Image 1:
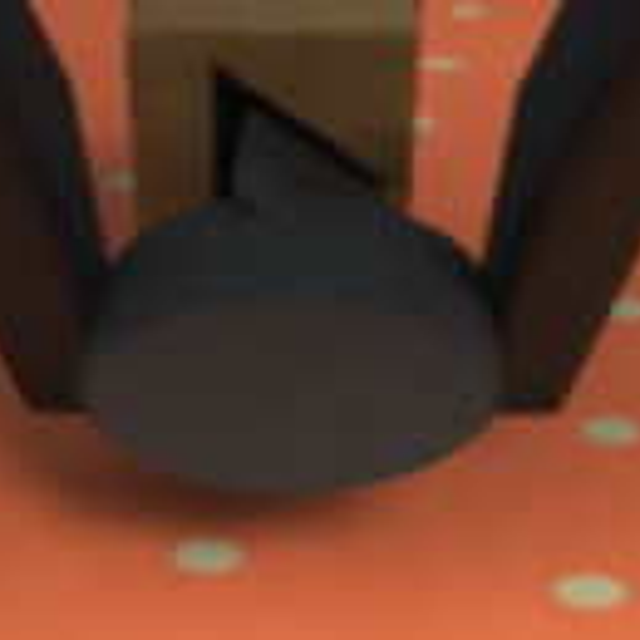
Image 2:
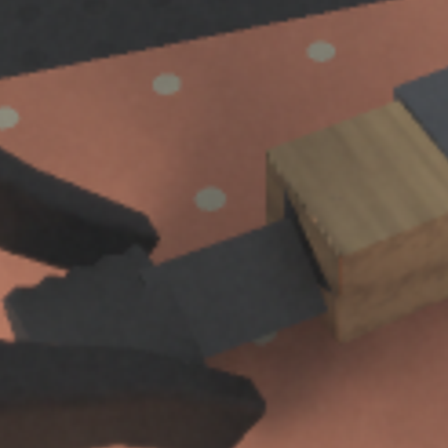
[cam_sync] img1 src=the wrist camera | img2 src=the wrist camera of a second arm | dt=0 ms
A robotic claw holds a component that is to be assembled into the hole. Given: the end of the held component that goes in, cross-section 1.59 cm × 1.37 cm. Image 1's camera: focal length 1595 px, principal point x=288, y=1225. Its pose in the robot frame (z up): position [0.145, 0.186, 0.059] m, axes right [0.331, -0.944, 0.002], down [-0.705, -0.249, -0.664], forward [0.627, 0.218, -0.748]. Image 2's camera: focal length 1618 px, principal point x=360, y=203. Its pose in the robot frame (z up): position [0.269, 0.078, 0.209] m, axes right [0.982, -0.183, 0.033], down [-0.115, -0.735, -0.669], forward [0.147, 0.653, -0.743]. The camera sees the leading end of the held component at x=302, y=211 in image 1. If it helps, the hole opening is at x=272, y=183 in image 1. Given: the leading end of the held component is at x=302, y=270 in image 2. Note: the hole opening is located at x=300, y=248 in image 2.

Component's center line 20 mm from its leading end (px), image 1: x=296, y=286
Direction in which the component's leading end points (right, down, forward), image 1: [0.03, -0.73, 0.68]
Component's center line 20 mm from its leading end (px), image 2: x=185, y=313
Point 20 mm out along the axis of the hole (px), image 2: x=185, y=295
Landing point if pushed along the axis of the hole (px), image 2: x=308, y=267
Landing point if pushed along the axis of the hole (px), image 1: x=302, y=207

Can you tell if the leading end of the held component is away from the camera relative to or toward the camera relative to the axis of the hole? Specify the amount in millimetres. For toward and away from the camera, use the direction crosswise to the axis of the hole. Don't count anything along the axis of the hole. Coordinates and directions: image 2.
0.0 mm

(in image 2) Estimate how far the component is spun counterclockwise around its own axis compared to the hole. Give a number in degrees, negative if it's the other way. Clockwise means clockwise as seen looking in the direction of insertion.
0

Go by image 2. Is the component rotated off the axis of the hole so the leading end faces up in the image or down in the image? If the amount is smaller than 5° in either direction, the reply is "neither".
neither

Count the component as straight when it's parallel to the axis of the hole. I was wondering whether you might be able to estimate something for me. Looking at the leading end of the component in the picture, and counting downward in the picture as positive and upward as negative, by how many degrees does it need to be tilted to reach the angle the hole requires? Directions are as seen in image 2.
-2°
